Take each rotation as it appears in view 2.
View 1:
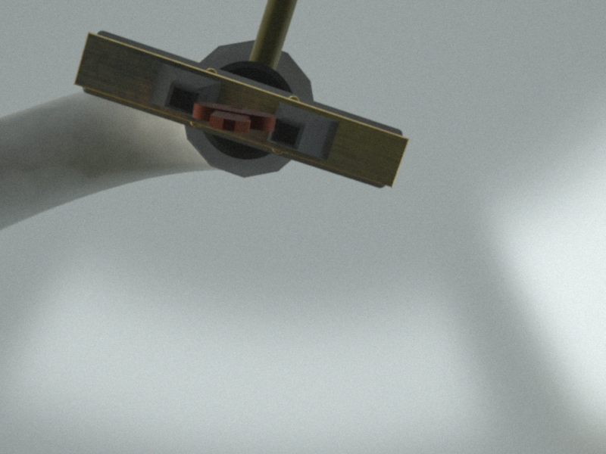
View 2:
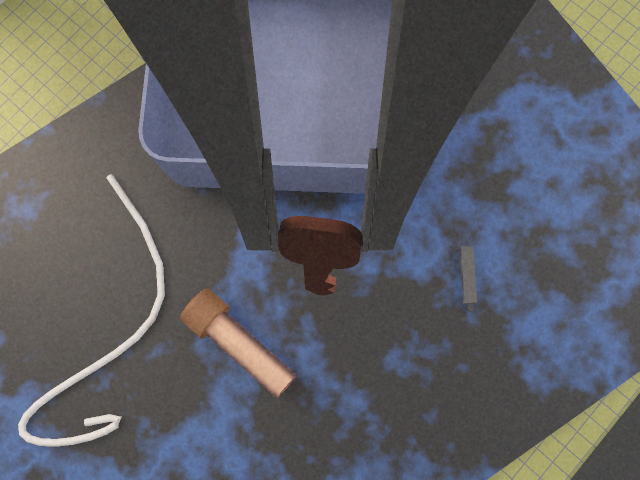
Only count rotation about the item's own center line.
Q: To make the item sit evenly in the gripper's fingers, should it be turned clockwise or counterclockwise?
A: Counterclockwise
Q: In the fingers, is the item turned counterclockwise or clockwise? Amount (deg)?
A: Clockwise, 8°
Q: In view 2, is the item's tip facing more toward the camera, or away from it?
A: Away
